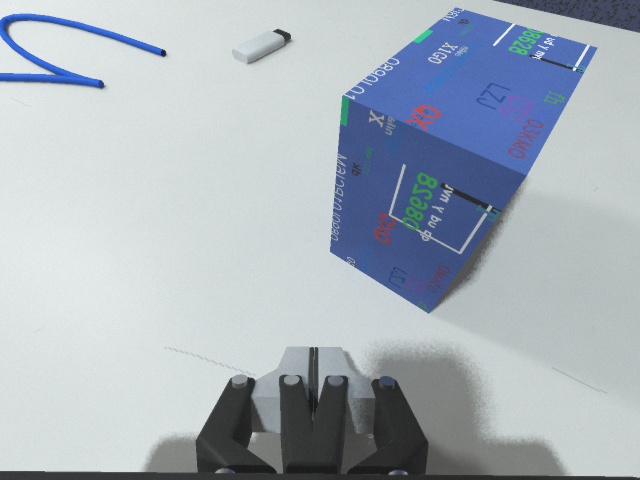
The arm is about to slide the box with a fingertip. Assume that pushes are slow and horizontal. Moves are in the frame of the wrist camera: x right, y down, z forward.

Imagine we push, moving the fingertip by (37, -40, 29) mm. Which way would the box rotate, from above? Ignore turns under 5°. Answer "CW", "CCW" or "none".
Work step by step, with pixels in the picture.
The push goes from (313, 361) to (396, 250).
In the picture, it goes mostly up.
The center of mass is at (441, 166). Projected to the push's height, it's at (421, 214).
The push's line passes through the center of mass.
Pushing up, through the center of mass, slides it with almost no turn.
Answer: none
